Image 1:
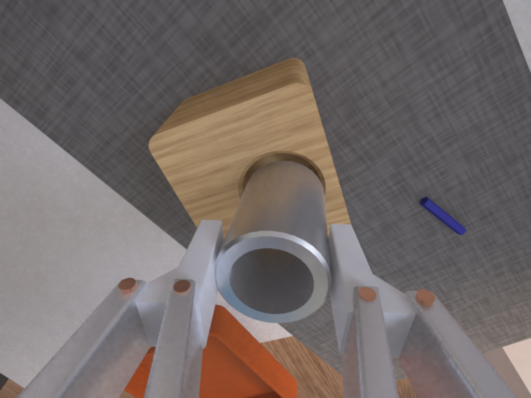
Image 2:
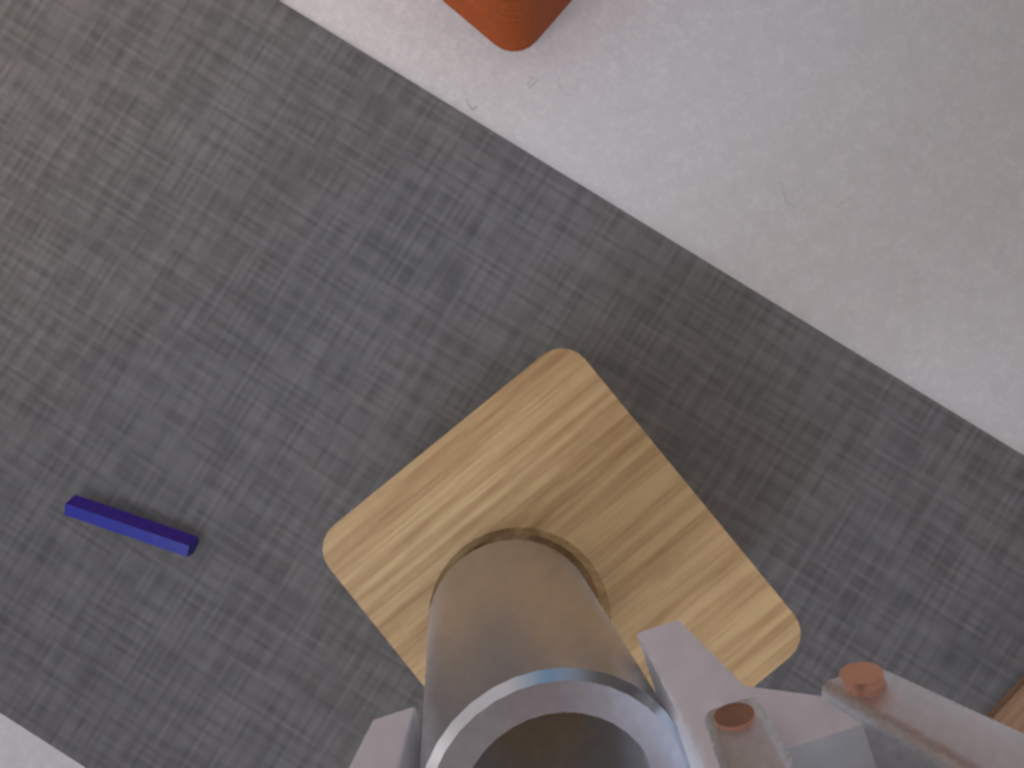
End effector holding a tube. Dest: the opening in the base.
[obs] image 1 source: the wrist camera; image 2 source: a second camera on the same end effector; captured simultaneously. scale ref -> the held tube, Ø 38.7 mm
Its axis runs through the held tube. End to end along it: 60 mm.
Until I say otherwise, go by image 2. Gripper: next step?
Tilt the tube's tail end 6.0 degrees left and 4.2 degrees closer to the camera, pivoting on its tip. Move the tube 1.7 mm right and 0.8 mm farther from the camera. Then guide it straight in.
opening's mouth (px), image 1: [281, 190]
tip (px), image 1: [284, 198]
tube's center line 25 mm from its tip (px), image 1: [279, 225]
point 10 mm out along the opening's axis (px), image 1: [281, 202]
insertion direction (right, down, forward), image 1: [0.05, -0.55, 0.83]
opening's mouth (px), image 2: [519, 618]
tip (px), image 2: [512, 622]
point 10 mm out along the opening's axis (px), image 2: [520, 634]
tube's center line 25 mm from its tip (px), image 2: [526, 677]
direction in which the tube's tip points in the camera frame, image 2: [-0.10, -0.05, 0.99]
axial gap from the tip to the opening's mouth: 4.5 mm
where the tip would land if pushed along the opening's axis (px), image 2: [512, 615]
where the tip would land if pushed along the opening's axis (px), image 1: [284, 193]
